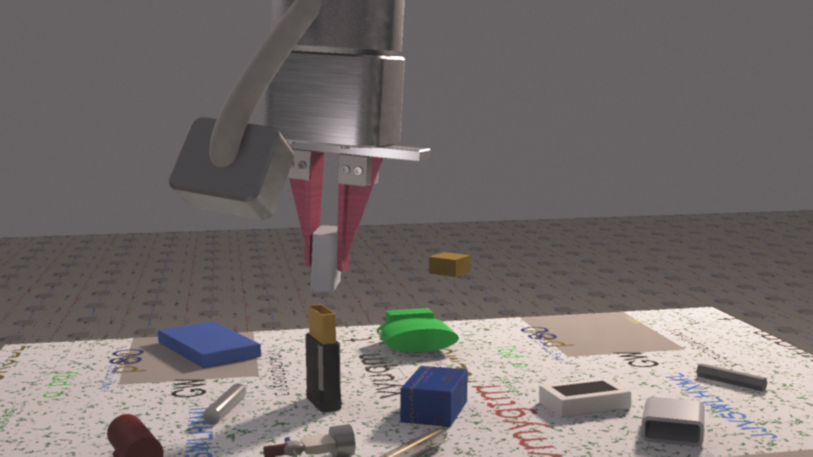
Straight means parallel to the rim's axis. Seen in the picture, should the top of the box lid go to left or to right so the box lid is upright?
left

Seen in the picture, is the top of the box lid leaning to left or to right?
right

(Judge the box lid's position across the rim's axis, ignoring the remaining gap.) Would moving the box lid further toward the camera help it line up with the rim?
Yes

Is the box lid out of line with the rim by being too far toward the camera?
No

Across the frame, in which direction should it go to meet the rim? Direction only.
left

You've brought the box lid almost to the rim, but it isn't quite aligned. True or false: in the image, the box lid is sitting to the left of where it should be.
False

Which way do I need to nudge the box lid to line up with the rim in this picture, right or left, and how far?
Left, 2.6 mm
